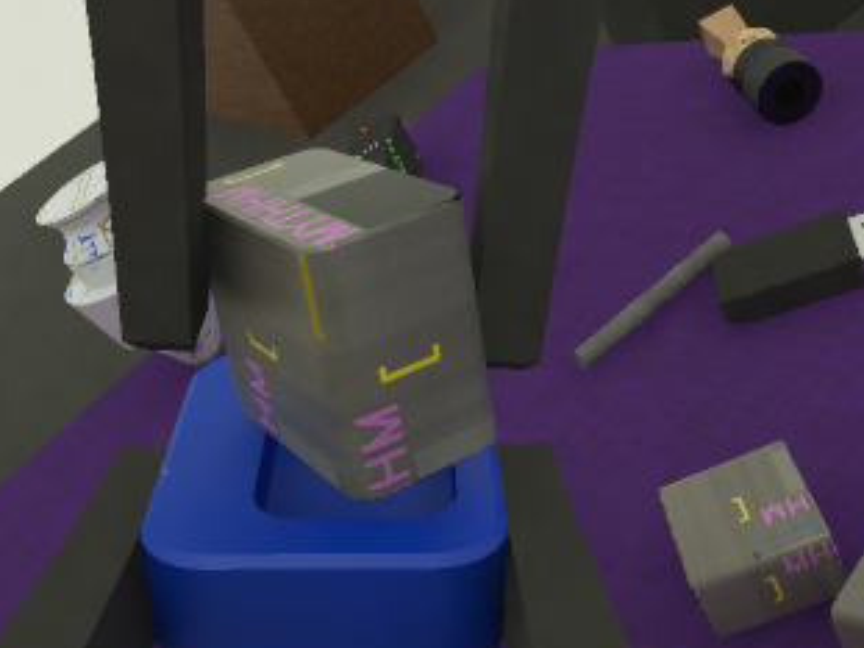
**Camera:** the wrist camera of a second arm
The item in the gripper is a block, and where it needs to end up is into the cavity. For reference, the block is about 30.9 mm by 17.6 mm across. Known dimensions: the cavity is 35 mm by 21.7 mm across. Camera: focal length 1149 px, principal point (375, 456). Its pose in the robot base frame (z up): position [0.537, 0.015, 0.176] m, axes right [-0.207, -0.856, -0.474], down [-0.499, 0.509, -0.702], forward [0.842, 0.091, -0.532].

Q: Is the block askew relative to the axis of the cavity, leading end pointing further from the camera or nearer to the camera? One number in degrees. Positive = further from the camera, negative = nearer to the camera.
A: -1

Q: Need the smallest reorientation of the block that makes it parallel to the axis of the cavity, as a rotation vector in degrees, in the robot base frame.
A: [8, -2, -1]

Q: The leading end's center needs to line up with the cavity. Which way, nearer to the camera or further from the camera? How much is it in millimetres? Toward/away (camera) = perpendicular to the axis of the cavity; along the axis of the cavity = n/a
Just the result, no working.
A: further, 4 mm

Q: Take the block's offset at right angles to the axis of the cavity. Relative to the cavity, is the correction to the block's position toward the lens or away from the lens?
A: Away from the lens

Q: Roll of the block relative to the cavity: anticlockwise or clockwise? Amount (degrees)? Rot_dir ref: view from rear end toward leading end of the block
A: anticlockwise, 31 deg

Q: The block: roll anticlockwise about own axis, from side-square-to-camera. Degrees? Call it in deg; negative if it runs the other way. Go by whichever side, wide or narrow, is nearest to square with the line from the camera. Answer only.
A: 24

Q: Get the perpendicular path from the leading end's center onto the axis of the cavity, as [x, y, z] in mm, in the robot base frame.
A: [4.4, -0.4, -0.2]

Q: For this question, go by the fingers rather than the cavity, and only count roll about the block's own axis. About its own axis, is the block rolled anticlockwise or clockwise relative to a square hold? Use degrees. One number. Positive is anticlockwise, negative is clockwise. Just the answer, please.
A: 31

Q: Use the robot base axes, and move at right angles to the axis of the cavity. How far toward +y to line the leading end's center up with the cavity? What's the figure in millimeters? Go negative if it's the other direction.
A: 0

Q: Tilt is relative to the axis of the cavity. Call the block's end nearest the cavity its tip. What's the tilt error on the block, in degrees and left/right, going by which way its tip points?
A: 9° right

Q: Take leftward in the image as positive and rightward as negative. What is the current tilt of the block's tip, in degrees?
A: -9°

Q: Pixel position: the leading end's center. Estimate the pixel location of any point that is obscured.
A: (361, 423)

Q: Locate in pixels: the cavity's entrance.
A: (358, 434)

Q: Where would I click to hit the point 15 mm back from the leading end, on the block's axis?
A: (335, 298)

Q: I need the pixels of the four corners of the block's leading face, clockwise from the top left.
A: (234, 407), (361, 354), (507, 441), (361, 509)

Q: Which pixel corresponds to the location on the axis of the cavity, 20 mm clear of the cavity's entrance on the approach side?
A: (353, 271)

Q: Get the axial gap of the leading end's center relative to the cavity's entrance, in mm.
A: 4 mm

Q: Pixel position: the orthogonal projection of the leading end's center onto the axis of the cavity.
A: (357, 404)

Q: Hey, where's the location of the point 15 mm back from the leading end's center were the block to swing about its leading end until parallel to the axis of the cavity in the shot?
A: (357, 297)

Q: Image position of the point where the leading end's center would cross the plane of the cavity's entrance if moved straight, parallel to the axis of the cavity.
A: (362, 453)
